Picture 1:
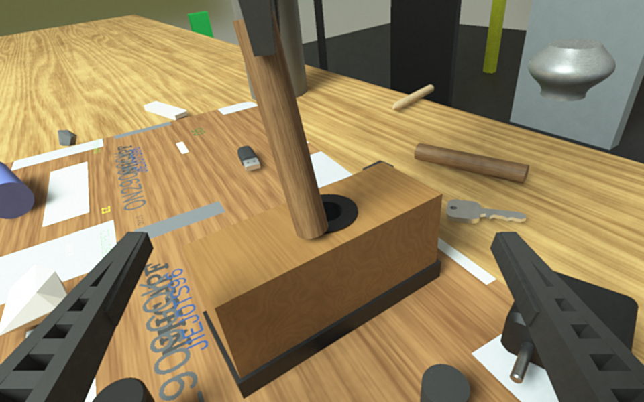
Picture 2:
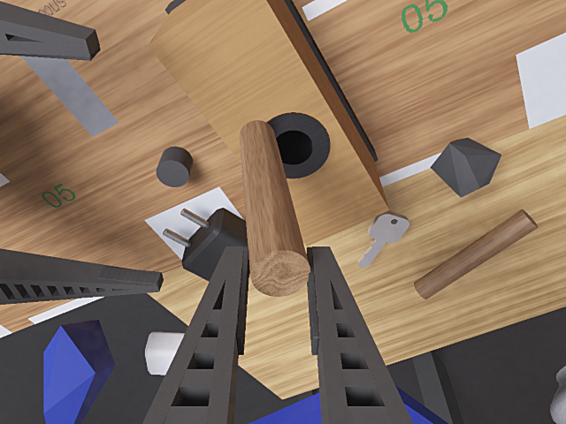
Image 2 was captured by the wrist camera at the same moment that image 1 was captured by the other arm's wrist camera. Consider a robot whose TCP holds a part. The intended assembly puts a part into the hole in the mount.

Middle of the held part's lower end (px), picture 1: (312, 229)
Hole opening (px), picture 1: (324, 211)
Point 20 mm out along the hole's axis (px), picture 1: (320, 171)
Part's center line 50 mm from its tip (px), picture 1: (278, 109)
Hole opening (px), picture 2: (292, 148)
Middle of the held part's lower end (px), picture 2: (257, 137)
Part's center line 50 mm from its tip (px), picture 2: (268, 205)
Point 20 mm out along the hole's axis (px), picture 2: (294, 177)
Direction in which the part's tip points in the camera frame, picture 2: [-0.11, -0.53, 0.84]
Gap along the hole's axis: 1 mm
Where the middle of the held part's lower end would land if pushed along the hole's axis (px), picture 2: (257, 135)
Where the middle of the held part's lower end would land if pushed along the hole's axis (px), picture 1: (312, 231)
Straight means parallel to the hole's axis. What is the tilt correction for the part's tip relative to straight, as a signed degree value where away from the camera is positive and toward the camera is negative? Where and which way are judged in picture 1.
+7°
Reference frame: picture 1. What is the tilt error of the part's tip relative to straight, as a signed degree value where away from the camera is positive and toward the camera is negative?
-7°
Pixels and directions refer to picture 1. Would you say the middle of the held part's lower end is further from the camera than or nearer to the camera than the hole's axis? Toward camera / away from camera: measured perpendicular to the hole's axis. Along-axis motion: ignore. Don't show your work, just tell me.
Nearer
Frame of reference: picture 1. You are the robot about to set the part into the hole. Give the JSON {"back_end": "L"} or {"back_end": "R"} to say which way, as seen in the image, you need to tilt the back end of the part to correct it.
{"back_end": "R"}
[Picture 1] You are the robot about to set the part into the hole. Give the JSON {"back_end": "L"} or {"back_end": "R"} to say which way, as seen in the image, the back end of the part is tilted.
{"back_end": "L"}
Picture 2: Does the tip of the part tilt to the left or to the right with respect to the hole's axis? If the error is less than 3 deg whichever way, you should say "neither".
Left
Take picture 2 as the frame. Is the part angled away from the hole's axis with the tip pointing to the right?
No
